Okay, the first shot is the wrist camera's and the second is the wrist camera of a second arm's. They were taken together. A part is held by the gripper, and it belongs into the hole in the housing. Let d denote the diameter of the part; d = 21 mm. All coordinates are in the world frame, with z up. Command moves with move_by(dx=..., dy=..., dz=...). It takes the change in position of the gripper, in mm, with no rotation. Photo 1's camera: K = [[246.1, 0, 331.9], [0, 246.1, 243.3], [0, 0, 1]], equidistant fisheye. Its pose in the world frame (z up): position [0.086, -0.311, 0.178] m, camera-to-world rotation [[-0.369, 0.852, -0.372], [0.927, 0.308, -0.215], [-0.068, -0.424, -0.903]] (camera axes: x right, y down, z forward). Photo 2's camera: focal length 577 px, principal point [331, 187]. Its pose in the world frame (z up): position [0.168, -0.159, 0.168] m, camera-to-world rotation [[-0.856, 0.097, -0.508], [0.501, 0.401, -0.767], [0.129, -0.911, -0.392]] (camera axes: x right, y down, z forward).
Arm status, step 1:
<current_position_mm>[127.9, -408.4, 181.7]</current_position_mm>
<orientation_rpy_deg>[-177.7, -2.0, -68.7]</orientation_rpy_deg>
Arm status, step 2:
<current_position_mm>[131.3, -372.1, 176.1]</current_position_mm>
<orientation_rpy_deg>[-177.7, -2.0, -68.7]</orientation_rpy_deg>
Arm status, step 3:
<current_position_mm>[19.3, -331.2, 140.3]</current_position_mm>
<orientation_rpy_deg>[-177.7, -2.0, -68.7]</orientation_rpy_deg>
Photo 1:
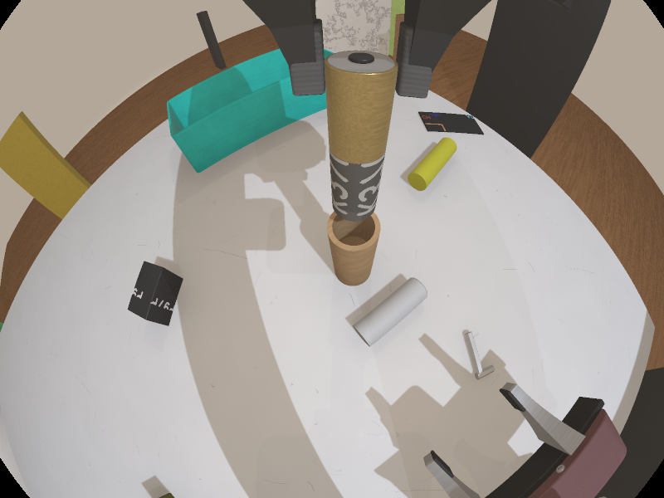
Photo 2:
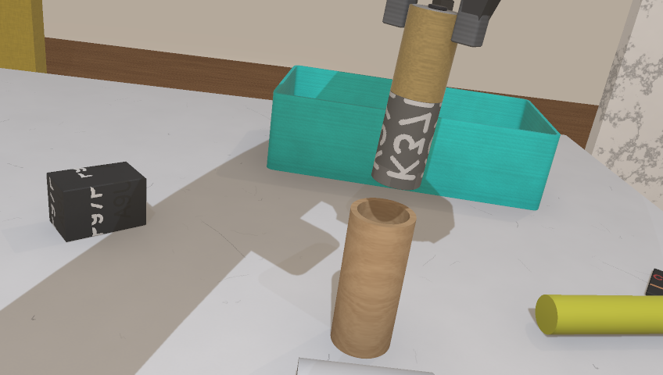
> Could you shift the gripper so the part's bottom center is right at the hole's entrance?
move_by(dx=4.7, dy=1.6, dz=-13.5)
